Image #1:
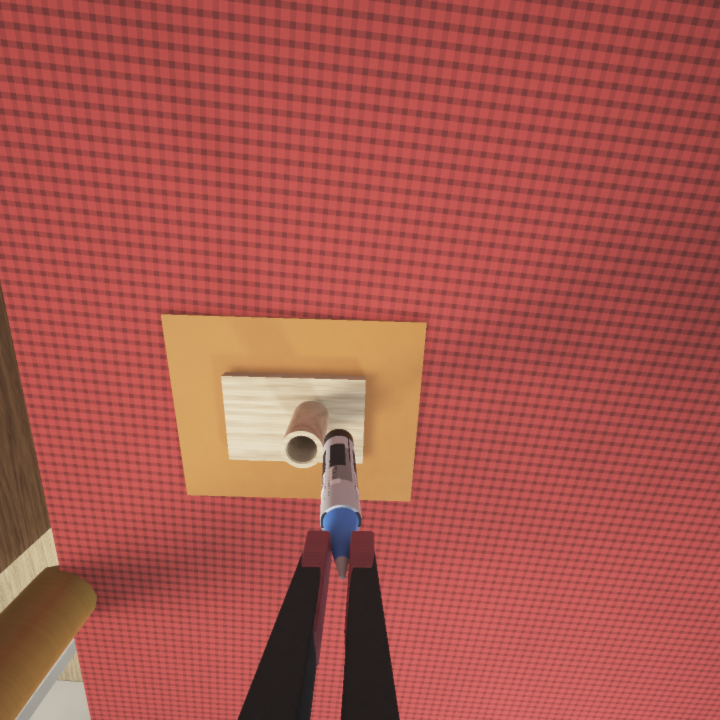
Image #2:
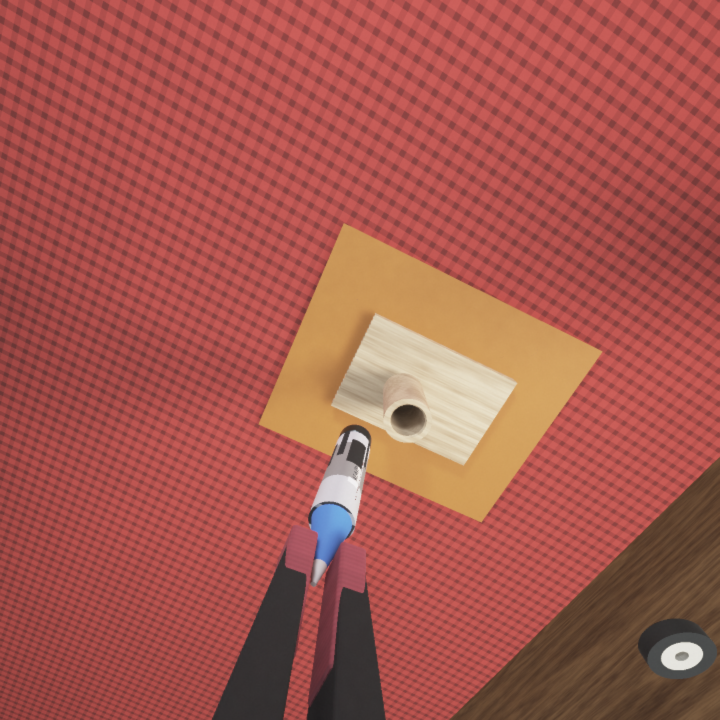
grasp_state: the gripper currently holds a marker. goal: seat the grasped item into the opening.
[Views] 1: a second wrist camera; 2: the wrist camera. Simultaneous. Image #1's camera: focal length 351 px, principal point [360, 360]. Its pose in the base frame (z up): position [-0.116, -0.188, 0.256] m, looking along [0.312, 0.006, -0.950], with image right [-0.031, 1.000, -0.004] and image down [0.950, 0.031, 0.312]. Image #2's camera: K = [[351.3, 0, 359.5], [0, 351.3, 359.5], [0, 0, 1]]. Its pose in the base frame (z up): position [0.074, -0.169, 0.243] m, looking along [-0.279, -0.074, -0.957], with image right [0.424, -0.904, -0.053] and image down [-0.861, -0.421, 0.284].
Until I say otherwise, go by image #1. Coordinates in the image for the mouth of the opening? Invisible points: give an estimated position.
[301, 449]

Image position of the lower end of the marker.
[338, 441]

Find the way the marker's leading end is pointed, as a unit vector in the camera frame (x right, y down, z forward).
[-0.07, -0.31, 0.95]

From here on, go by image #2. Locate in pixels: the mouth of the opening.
[407, 421]

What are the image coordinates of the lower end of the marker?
[355, 438]

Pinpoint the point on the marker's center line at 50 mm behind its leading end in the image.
[337, 501]

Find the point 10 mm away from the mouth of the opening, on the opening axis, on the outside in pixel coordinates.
[409, 429]

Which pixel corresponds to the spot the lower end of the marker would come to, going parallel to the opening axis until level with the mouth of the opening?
[357, 426]

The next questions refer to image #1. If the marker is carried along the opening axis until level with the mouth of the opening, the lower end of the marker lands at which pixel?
[340, 429]

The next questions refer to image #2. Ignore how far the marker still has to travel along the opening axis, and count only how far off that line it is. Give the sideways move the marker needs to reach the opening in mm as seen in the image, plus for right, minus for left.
+27.5 mm

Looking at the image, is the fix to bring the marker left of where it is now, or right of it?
The fix is to bring it right.

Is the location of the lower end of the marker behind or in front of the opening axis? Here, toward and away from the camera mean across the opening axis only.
behind

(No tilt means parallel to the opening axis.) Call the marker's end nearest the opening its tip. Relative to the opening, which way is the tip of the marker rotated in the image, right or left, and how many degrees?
Right, 4 degrees

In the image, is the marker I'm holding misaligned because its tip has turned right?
Yes

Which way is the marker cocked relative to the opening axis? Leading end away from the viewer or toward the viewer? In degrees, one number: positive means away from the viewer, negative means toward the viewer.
+2

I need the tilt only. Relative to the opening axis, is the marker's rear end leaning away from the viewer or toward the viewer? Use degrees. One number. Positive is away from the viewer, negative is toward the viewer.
-2

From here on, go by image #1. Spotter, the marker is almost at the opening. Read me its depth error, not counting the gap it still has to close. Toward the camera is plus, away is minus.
+19.1 mm

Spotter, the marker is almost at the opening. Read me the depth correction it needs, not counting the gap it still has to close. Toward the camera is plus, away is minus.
-19.1 mm

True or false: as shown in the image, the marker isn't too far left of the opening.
True

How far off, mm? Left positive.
-20.0 mm
